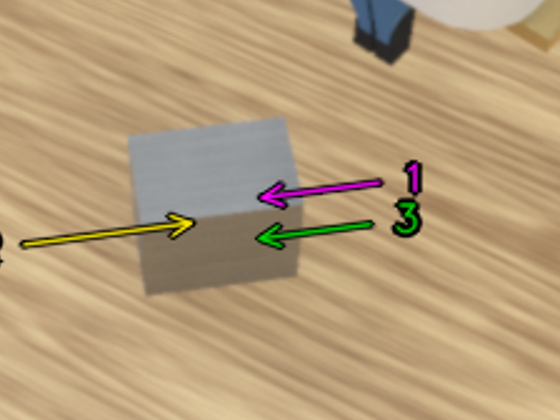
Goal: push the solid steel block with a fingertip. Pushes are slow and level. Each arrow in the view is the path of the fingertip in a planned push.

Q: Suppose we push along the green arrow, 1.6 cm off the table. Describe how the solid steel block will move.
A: It slides, and turns clockwise by about 25° (seen from above).
